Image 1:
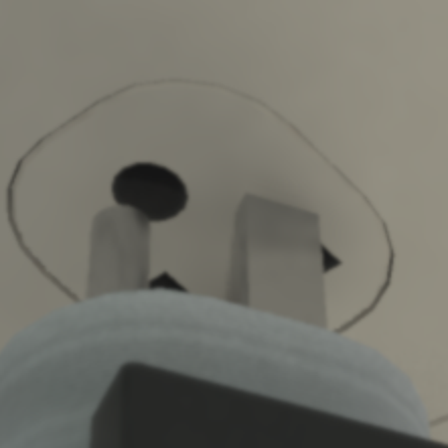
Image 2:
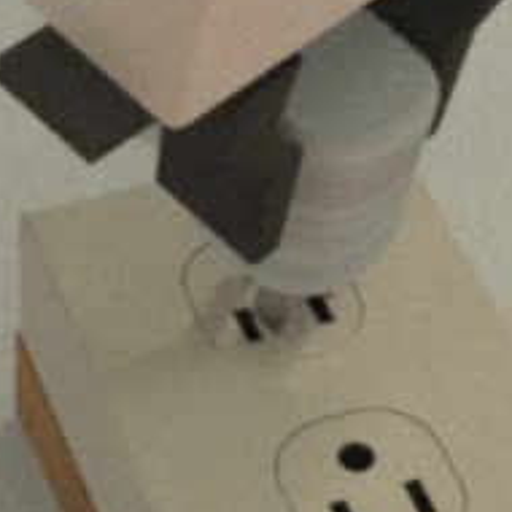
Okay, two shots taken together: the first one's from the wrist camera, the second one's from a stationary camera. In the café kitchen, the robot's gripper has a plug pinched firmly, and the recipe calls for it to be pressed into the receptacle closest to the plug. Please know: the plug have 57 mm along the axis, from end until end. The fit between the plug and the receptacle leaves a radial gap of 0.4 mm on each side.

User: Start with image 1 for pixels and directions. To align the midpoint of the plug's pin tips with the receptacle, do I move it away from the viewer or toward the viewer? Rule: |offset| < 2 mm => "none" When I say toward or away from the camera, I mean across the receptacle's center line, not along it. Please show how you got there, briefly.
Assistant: Image 1: leading end at (189, 241), receptacle at (198, 237)
Image 2: leading end at (271, 284), receptacle at (272, 294)
Let g be the gap along the axis, d the offset away from image 1's camera, and s the offset to the right in image 1
s ≈ -0.7 mm
In image 1 it looks 0.5 mm out along the axis: 0.68 g + 0.73 d = 0.5
In image 2 it looks 1.5 mm out along the axis: 0.67 g - 0.66 d - 0.34 s = 1.5
Solving: g = 1.3 mm, d = -0.6 mm
=> none
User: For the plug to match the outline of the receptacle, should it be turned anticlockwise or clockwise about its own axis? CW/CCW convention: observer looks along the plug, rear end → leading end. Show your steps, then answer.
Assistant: Across its leading end, its midline runs from (94, 214) to (281, 267)
Matched to the receptacle, that would run from (118, 187) to (256, 292)
So it's rolled about 25° anticlockwise
=> Clockwise
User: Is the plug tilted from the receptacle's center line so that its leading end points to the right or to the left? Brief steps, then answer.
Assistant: Leading end at (189, 241)
10 mm back along its center line: (188, 335)
If it were straight, that would be at (169, 329)
The difference has a component of 19.5 px to the right
At about 13.09 px/mm, that's 19.5 / 13.09 = 1.5 mm
Its rear end leans asin(1.5 / 10) = 9° that way, so its leading end points to the left
=> Left
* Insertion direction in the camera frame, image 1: [0.14, -0.58, 0.80]
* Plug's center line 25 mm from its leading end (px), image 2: (296, 193)
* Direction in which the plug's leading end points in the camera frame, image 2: [-0.21, 0.63, 0.75]
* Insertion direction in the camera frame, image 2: [-0.09, 0.71, 0.70]
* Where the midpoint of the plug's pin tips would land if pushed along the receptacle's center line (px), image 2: (271, 290)
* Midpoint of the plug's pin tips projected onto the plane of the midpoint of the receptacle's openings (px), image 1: (191, 230)
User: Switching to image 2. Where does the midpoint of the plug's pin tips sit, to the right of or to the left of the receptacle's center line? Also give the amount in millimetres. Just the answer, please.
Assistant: 0.3 mm left
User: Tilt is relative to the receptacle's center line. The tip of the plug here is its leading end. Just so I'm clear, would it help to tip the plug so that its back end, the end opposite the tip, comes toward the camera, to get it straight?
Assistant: No
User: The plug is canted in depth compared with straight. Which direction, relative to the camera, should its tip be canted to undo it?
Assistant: Toward the camera
